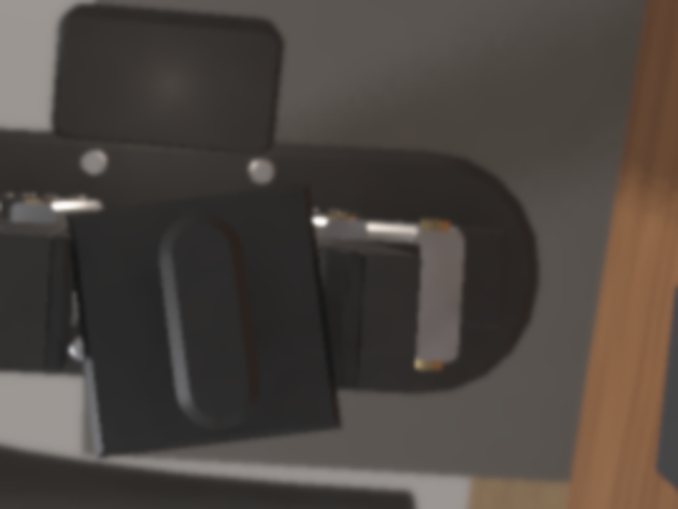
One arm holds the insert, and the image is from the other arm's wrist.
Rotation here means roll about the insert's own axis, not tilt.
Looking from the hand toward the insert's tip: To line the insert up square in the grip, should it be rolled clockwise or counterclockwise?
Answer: Counterclockwise
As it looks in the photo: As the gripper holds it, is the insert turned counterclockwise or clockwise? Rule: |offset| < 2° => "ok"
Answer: Counterclockwise
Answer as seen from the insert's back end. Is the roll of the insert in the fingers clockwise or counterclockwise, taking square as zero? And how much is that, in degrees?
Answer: Clockwise, 10°
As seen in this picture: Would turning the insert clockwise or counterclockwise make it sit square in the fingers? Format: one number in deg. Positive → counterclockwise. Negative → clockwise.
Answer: -10
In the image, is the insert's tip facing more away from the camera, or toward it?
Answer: Toward
